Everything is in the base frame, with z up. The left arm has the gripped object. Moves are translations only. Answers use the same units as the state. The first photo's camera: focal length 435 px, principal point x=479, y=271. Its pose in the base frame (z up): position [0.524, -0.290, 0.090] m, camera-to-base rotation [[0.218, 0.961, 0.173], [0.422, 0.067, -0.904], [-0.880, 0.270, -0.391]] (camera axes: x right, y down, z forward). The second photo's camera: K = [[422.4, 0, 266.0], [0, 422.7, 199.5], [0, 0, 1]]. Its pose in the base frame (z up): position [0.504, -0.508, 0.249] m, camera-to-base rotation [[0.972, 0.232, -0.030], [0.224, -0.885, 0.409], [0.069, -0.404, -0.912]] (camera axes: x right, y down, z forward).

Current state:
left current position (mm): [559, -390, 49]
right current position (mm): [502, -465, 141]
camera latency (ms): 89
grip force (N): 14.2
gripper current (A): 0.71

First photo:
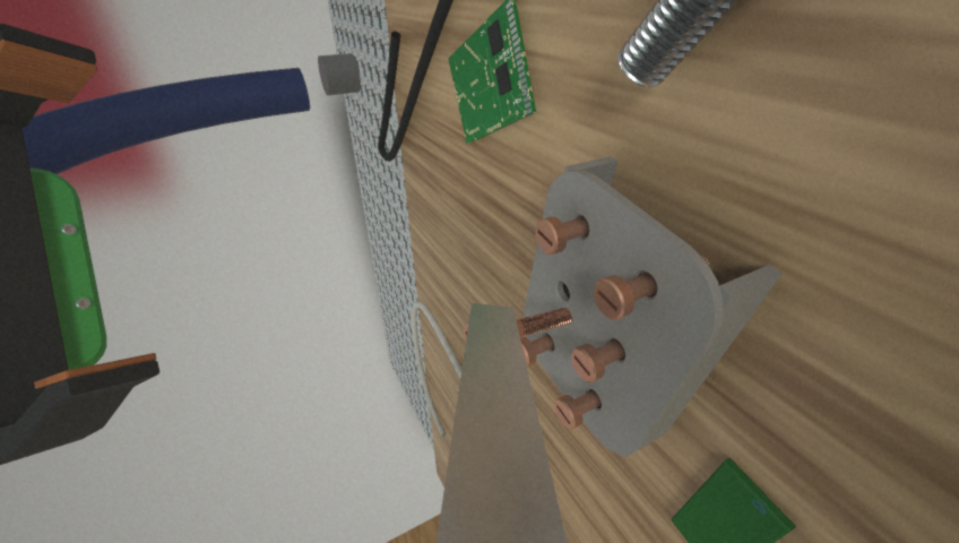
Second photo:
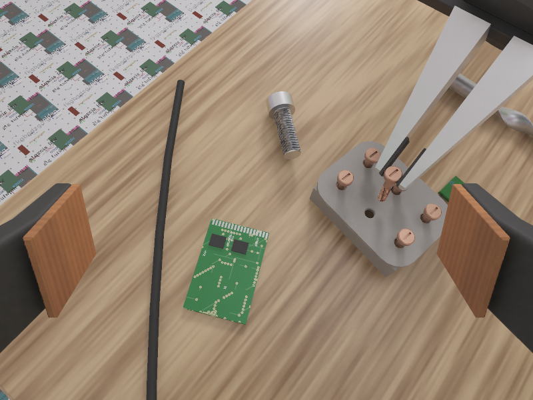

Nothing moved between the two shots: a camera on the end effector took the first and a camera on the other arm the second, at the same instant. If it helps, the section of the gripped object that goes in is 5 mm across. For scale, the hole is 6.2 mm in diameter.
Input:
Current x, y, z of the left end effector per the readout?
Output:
[559, -390, 49]
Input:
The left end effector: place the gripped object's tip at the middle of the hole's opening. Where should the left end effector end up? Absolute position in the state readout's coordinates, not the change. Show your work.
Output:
Now at [559, -390, 49]
Move by [-4, -9, -6]
x: 559 - 4 = 555
y: -390 - 9 = -399
z: 49 - 6 = 43
=> [555, -399, 43]
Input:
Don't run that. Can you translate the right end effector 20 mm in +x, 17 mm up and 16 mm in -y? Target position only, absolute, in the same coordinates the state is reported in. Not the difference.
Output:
[522, -481, 158]
